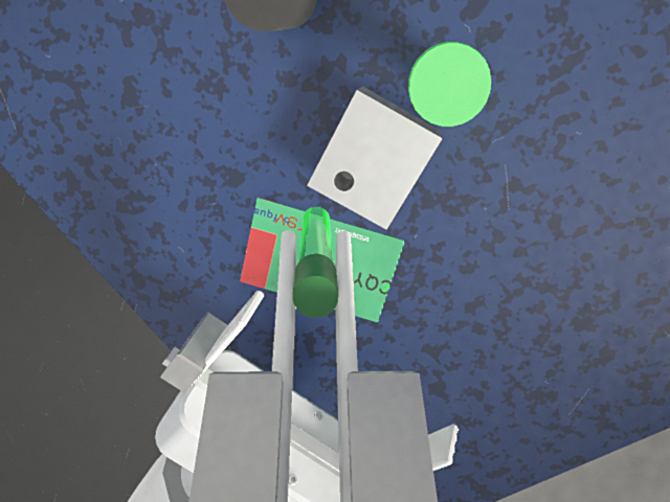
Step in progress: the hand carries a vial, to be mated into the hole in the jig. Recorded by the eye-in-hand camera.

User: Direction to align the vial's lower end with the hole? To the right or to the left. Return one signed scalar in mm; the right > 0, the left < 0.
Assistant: -1.6
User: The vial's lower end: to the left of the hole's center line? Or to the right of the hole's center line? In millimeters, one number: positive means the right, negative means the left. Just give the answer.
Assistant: 1.6
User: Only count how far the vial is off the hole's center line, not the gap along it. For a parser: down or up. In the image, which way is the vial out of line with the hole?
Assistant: up
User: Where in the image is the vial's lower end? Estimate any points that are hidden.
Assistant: [316, 218]
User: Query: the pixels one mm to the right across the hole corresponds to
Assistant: 2.0
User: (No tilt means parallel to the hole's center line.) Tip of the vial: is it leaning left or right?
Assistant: Left.
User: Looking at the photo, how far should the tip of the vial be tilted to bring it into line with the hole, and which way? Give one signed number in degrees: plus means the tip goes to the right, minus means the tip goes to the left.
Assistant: 10°
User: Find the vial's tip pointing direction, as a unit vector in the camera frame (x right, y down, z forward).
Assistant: [-0.03, -0.35, 0.94]
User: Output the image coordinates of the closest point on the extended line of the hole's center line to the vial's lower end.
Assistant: [311, 240]
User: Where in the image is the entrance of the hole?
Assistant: [344, 181]
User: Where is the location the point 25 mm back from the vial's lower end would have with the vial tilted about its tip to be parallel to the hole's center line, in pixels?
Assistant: [300, 244]
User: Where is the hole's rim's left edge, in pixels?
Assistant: [333, 180]
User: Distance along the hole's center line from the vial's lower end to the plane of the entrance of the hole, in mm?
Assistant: 85.1 mm
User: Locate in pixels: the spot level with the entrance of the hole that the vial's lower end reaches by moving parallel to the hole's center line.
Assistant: [347, 165]
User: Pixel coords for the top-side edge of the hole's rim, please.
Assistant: [344, 171]
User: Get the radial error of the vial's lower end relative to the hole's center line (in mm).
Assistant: 7.9
